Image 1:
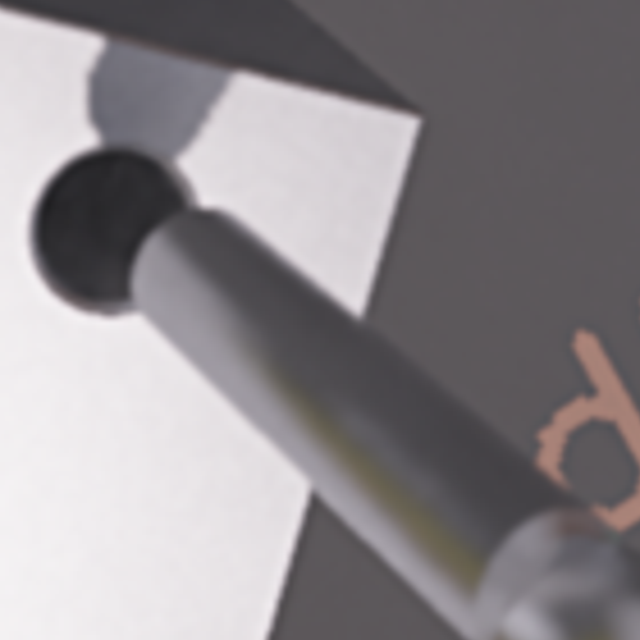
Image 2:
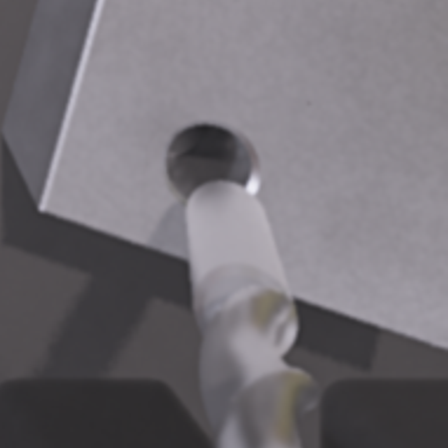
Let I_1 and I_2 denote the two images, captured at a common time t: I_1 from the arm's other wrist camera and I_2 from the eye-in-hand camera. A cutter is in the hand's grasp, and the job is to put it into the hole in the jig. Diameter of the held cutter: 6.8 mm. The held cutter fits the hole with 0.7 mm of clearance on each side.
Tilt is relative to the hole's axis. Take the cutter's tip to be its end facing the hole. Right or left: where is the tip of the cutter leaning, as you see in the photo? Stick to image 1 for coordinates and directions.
left
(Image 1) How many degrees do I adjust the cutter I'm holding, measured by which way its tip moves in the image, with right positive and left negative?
13.9°
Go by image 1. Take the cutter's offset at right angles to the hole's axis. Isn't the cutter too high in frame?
Yes
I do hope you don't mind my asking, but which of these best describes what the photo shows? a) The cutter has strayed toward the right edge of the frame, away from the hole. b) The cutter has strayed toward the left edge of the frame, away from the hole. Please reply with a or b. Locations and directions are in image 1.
a
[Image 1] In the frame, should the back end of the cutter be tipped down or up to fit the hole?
up
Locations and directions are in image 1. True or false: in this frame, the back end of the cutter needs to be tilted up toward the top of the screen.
True
